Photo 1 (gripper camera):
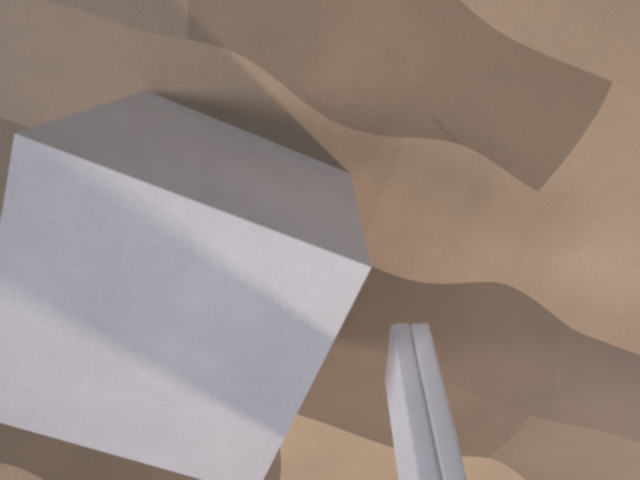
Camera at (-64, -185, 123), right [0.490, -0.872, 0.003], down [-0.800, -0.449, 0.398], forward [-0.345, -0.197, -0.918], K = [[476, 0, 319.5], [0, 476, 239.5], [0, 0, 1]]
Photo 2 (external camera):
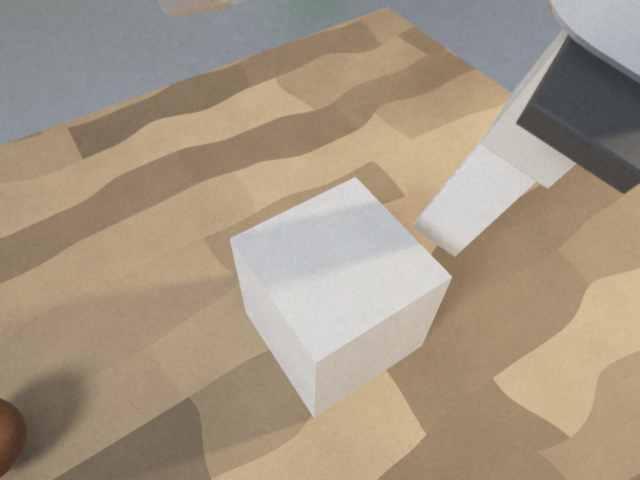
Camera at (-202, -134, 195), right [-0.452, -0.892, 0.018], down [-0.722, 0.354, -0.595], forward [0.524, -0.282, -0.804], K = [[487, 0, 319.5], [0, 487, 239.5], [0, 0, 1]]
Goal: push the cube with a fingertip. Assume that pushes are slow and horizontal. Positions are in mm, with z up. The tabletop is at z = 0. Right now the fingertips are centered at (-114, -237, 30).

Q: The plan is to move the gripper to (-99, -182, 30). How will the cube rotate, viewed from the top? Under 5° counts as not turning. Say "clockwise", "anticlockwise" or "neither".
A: anticlockwise

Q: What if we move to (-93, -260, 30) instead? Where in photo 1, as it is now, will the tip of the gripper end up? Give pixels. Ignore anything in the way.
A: (539, 325)

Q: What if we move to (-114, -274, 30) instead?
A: (526, 410)
